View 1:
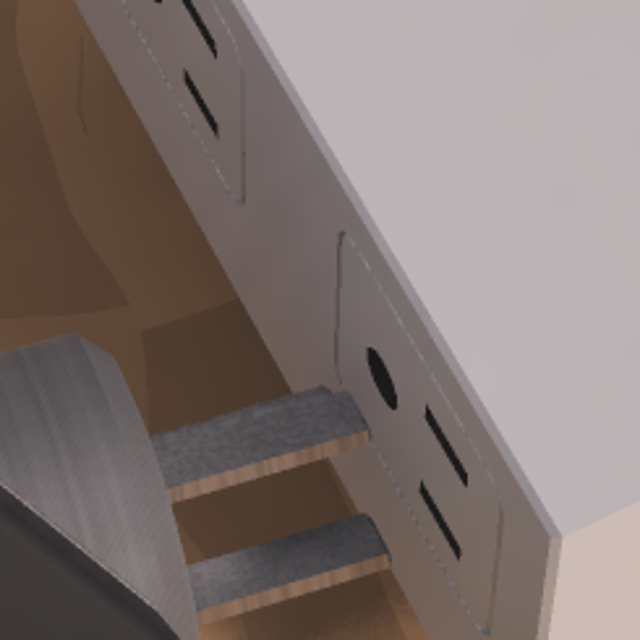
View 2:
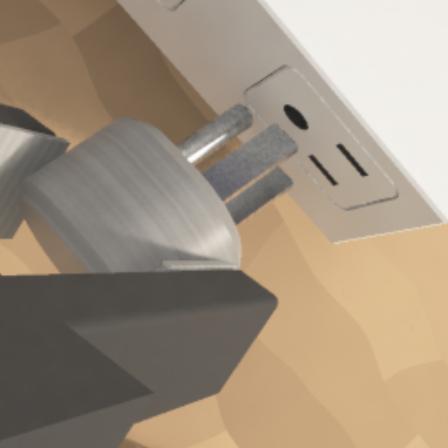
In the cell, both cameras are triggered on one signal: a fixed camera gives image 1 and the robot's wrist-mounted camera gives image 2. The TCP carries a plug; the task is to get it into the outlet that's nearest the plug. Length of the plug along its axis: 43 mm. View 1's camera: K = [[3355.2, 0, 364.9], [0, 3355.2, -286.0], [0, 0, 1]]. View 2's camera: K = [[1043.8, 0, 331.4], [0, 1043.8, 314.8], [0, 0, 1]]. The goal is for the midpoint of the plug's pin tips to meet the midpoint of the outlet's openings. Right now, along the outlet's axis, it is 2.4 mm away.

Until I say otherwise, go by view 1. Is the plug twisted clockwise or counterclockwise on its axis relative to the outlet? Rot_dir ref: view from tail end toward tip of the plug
counterclockwise
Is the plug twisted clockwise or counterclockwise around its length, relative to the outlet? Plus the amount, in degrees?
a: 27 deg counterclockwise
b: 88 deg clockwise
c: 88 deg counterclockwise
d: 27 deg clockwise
a
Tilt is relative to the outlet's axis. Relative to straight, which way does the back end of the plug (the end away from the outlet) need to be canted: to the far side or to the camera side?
Camera side
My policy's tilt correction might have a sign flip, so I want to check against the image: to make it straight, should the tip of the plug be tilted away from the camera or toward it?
The tip should be tilted away from the camera.
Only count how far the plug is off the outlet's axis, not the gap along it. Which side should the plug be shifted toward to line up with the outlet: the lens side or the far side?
the lens side
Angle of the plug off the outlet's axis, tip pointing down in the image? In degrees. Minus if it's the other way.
7
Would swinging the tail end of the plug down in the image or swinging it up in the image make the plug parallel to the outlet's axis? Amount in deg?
down, 7 deg
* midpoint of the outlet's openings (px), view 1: [414, 434]
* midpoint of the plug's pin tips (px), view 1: [354, 445]
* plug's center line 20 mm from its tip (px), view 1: [131, 511]
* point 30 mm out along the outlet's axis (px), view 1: [84, 582]
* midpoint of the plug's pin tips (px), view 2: [267, 135]
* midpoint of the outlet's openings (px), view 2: [318, 143]
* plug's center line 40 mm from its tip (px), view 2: [85, 262]
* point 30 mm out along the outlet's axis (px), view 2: [199, 261]
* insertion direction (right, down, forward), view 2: [0.65, -0.70, 0.28]
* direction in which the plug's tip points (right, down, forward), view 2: [0.74, -0.59, 0.31]
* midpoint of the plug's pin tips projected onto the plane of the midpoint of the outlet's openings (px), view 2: [276, 126]
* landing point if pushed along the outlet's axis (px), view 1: [378, 434]
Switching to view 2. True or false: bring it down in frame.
True
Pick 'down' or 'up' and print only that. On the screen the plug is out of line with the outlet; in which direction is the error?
up
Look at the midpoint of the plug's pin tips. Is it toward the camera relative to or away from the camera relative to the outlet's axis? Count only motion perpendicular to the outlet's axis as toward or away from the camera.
away
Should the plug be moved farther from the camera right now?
No
